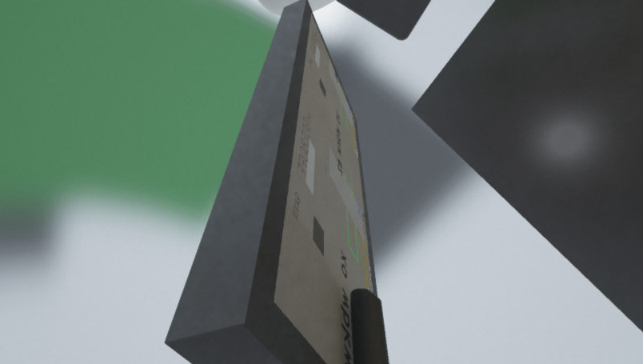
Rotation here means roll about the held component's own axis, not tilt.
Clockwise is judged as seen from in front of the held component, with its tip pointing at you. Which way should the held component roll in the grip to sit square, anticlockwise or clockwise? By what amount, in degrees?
Anticlockwise, 22.3°
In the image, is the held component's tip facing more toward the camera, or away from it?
Away
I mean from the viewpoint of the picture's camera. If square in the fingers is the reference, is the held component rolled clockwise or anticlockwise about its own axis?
Anticlockwise
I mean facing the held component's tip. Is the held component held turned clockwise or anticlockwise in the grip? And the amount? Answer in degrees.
Clockwise, 22.3°
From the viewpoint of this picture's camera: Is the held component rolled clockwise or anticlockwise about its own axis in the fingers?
Anticlockwise
